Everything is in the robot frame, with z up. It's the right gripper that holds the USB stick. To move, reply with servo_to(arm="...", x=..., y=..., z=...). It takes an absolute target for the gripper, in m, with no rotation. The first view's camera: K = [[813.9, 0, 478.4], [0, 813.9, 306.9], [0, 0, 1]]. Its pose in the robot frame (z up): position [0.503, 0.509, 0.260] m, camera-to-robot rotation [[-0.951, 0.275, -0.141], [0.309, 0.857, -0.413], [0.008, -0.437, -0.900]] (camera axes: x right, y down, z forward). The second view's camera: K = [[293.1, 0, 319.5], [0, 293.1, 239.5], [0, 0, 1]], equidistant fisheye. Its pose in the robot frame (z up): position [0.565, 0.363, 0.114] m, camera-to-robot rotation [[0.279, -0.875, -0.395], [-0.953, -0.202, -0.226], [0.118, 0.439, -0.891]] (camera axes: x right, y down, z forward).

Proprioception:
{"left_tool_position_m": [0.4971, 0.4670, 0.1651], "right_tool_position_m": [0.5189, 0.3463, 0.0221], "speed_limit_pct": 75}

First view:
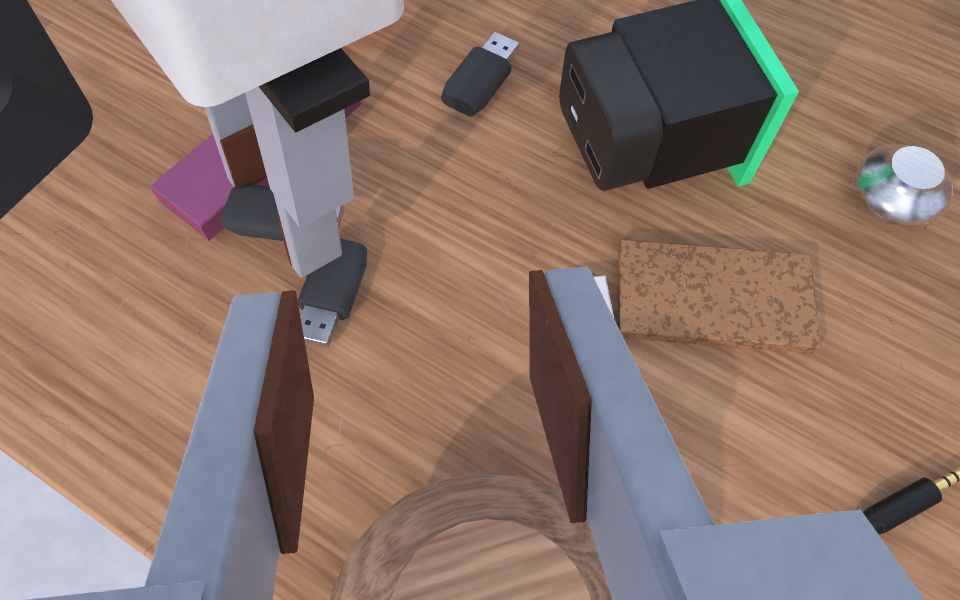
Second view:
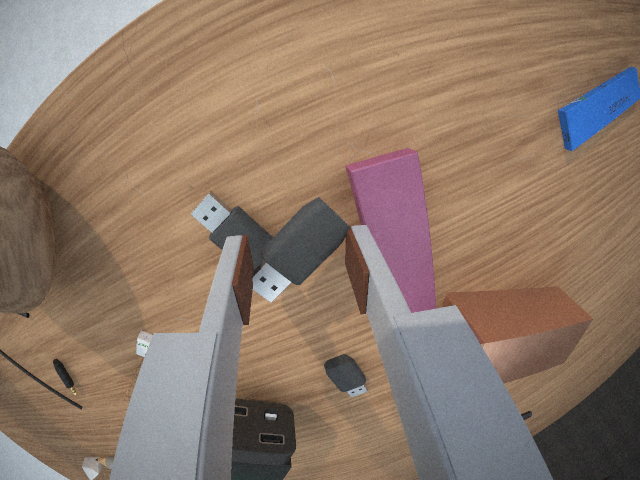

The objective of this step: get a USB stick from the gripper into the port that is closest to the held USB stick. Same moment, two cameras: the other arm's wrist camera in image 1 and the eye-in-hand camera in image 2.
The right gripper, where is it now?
[0.5189, 0.3463, 0.0221]
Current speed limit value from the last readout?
75%
